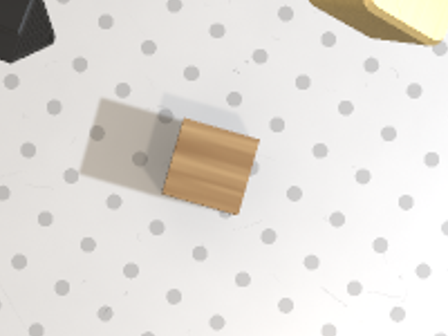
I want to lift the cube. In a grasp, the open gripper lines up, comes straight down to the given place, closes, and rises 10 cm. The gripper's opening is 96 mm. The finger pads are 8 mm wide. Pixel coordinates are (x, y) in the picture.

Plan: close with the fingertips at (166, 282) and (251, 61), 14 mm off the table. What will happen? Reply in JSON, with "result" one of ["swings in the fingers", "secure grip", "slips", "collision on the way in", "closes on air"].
{"result": "secure grip"}
